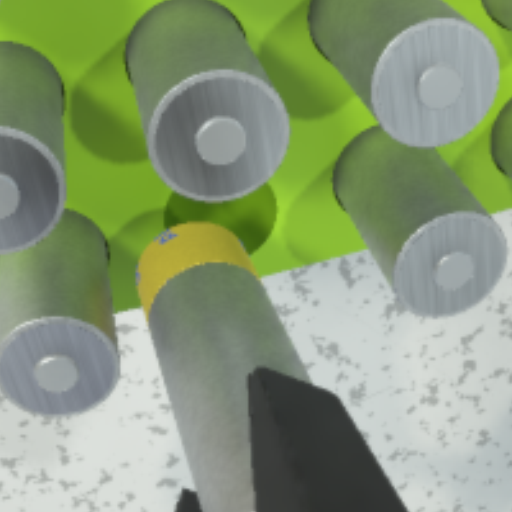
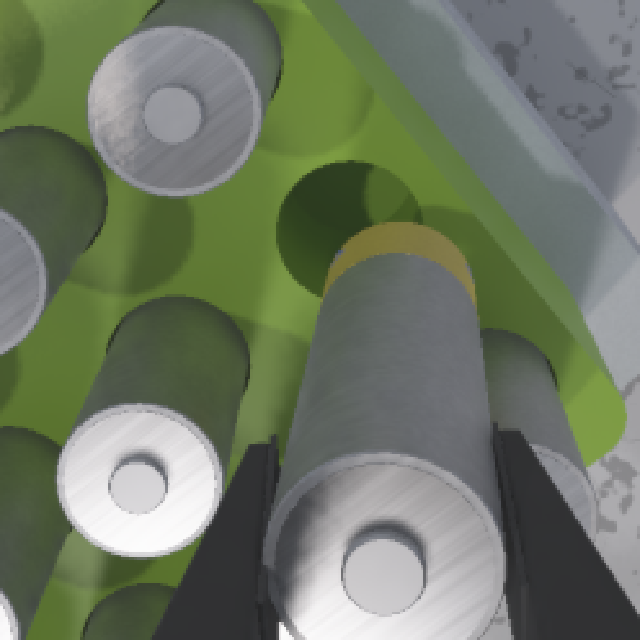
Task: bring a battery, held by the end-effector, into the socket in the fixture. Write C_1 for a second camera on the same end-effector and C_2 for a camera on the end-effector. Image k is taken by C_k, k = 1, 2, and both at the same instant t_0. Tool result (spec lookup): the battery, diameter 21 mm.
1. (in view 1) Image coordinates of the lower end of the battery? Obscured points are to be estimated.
(192, 272)
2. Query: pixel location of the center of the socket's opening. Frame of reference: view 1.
(221, 216)
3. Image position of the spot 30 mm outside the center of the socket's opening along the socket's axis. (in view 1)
(251, 304)
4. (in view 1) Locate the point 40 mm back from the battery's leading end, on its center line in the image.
(245, 407)
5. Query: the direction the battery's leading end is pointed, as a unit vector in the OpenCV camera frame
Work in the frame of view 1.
[-0.23, -0.36, 0.90]
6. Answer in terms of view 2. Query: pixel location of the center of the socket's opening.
(350, 232)
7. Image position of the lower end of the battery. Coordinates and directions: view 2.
(399, 292)
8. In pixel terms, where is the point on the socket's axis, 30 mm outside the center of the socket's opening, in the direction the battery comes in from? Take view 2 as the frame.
(349, 307)
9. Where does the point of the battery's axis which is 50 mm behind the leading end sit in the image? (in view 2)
(390, 459)
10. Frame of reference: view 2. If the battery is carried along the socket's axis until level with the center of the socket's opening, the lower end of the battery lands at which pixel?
(396, 262)
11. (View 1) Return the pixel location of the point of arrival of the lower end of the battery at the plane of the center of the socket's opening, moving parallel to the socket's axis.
(183, 237)
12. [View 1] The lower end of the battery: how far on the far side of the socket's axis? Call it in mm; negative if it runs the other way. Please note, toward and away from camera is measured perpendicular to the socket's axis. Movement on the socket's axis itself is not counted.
+2.0
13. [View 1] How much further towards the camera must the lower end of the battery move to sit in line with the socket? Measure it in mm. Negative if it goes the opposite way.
+2.0
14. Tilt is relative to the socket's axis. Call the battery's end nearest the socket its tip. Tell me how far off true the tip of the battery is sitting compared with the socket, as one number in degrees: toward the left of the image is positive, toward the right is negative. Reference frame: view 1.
3°
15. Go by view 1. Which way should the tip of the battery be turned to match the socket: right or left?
Right
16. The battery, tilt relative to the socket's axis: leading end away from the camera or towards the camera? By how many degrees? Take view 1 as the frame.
Away, 1 degree
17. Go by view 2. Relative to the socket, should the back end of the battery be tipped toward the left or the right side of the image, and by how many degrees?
Toward the right side, 3 degrees
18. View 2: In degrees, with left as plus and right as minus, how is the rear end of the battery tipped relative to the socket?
+3°
